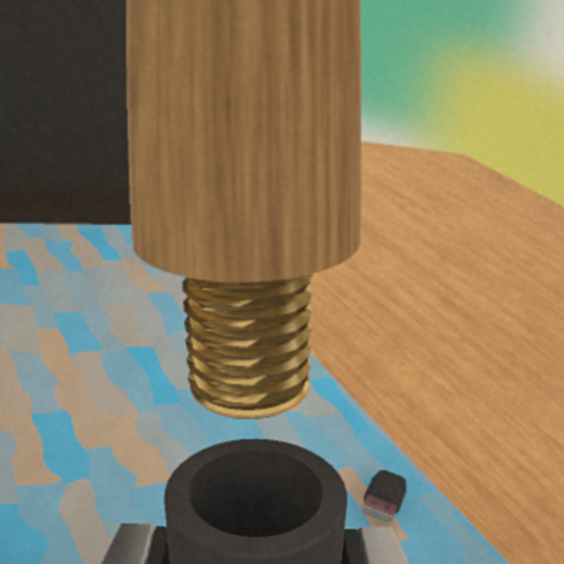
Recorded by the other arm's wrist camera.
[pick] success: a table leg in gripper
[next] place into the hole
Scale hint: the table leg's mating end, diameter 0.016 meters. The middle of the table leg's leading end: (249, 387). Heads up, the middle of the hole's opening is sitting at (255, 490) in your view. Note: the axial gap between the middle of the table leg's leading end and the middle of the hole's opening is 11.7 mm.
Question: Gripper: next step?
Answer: Shift the table leg 1 mm to the right and 7 mm nearer to the camera. Then slide it straight in.
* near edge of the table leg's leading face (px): (249, 419)
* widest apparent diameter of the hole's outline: 134 px
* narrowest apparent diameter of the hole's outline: 86 px
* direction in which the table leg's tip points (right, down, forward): [0.00, 0.92, 0.40]
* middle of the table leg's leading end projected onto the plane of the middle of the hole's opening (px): (249, 458)
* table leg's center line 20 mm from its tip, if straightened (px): (250, 243)
